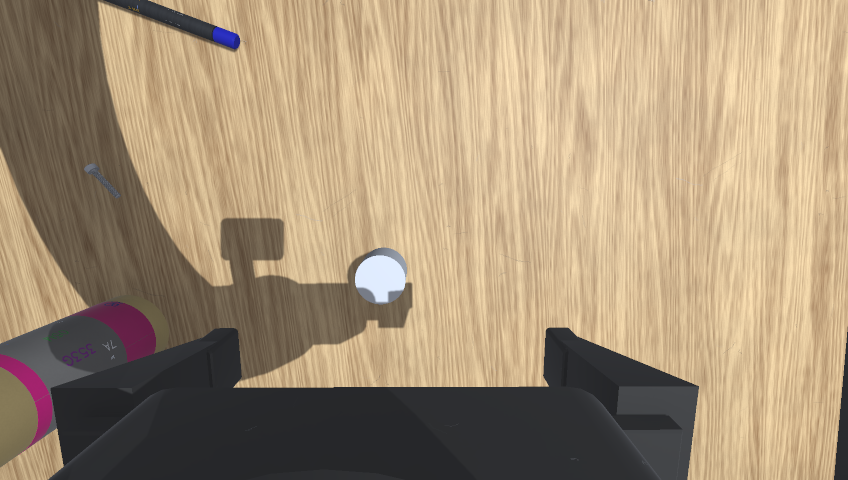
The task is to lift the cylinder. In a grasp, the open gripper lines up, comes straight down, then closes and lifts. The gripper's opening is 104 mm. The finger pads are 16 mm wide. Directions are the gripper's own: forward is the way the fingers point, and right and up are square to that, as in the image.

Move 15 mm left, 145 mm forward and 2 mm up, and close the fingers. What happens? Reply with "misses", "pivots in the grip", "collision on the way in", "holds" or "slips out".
holds

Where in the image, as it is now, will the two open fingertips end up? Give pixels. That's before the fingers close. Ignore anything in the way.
(312, 257) and (460, 257)

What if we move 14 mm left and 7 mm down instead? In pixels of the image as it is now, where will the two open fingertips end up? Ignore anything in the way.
(202, 372) and (503, 372)

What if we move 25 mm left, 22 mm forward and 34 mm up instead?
(194, 245) and (467, 245)

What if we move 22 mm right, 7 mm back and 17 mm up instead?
(294, 313) and (622, 313)
